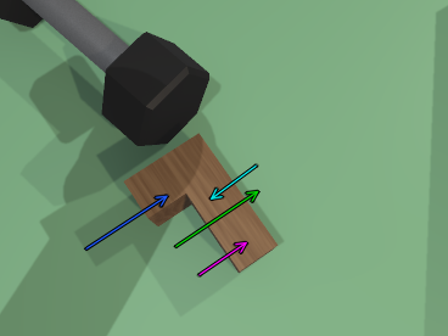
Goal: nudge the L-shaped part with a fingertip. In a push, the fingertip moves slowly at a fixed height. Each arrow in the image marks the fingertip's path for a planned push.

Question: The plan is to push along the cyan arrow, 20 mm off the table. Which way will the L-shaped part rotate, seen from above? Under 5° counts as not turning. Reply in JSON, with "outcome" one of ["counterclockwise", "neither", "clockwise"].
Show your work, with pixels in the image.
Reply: The push goes from (256, 165) to (211, 198).
In the image, it goes mostly left.
The center of mass is at (204, 202).
The push's line passes through the center of mass.
Pushing left, through the center of mass, slides it with almost no turn.
Answer: {"outcome": "neither"}
